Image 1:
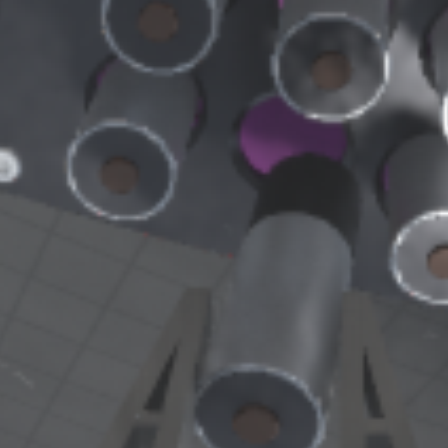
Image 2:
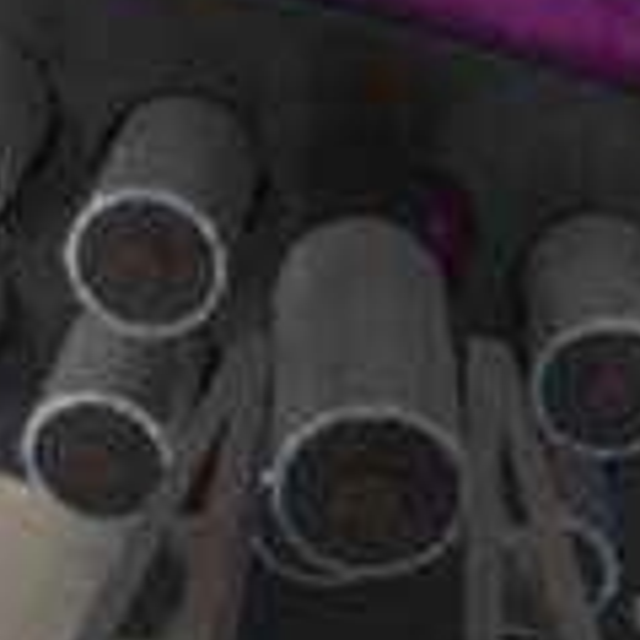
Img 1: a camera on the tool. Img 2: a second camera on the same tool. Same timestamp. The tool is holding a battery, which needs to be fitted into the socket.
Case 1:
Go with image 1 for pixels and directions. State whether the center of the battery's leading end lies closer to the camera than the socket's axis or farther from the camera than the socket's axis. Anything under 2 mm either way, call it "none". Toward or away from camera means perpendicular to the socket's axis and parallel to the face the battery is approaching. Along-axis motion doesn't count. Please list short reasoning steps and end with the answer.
Image 1: tip at [311, 197], socket at [291, 146]
Image 2: tip at [355, 214], socket at [390, 234]
Let g be the gap along the axis, d the offset away from image 1's camera, and s the offset to the right in image 1
s ≈ 3.4 mm
In image 1 it looks 6.8 mm out along the axis: 0.44 g + 0.9 d - 0.02 s = 6.8
In image 2 it looks -1.5 mm out along the axis: 0.42 g - 0.91 d + 0.03 s = -1.5
Solving: g = 6.2 mm, d = 4.6 mm
=> Farther
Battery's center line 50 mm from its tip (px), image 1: [257, 420]
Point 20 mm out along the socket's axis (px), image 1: [284, 214]
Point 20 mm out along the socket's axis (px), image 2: [379, 326]
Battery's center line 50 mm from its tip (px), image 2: [371, 495]
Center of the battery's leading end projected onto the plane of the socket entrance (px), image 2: [359, 188]
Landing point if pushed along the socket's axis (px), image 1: [312, 176]
